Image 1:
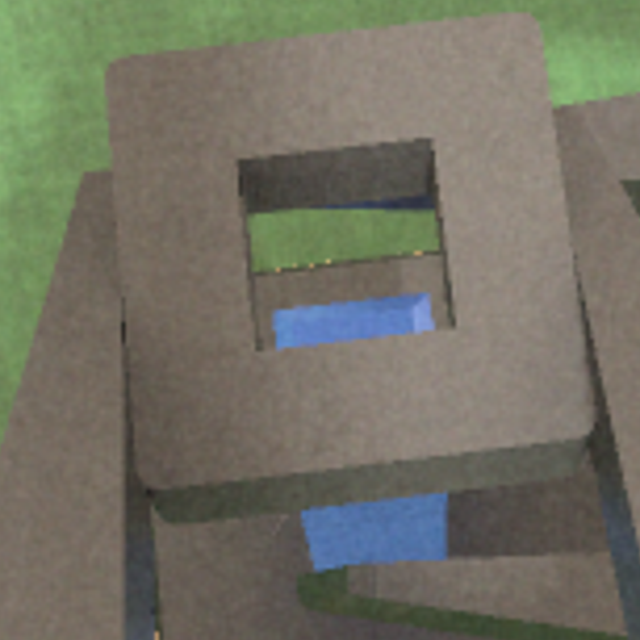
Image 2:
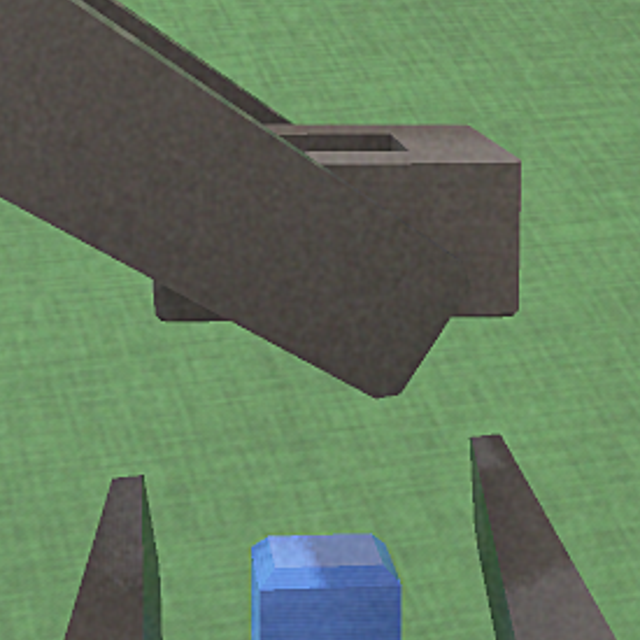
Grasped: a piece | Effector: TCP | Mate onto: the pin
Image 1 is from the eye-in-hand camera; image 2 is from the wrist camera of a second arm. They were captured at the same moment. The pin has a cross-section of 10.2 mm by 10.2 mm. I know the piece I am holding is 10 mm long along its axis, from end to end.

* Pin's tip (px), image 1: (358, 373)
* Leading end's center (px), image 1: (350, 293)
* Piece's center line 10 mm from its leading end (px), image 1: (345, 244)
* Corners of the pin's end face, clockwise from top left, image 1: (292, 321), (412, 307), (426, 425), (304, 440)
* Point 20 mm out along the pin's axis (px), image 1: (349, 290)
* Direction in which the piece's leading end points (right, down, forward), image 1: [-0.01, 0.36, 0.93]
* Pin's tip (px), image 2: (324, 550)
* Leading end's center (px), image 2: (323, 287)
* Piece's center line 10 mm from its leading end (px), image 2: (323, 148)
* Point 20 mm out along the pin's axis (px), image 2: (324, 282)
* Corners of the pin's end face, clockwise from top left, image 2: (267, 536), (371, 533), (383, 564), (275, 568)
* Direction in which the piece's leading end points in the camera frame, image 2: [-0.01, 0.98, 0.21]
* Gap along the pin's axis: 19.6 mm
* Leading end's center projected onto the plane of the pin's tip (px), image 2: (323, 550)
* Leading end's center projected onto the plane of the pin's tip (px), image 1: (359, 374)
